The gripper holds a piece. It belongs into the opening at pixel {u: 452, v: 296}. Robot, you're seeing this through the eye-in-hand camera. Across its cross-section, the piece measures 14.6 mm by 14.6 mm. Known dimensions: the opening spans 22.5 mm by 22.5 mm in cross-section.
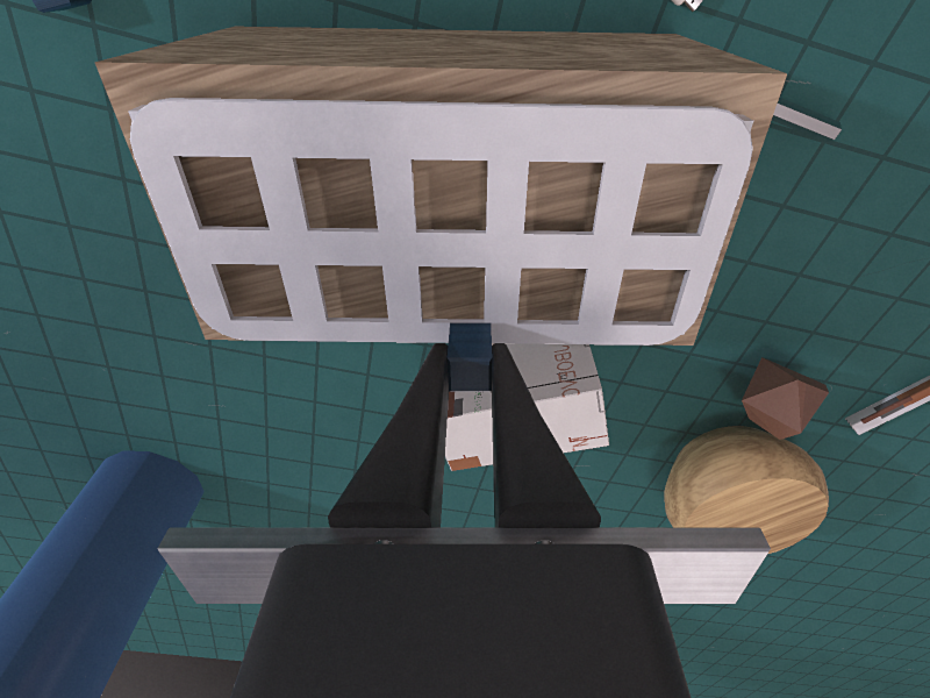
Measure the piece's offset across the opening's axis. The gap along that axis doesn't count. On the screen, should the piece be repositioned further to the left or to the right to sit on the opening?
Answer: It should be repositioned further to the left.
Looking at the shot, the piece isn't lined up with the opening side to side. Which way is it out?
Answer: Right
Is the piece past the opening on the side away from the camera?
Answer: Yes
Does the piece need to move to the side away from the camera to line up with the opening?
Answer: No
